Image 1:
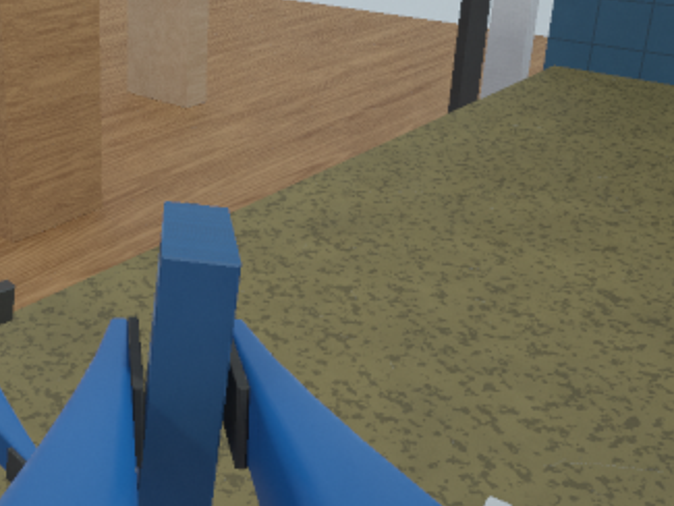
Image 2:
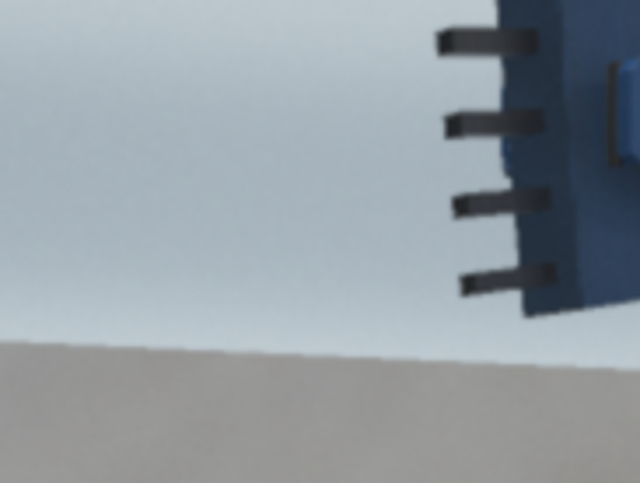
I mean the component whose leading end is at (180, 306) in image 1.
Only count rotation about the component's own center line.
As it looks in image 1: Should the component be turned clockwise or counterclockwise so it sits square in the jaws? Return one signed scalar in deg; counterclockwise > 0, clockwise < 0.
5

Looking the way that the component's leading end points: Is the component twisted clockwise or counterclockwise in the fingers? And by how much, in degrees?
Clockwise, 5°

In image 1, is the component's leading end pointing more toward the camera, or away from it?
Away
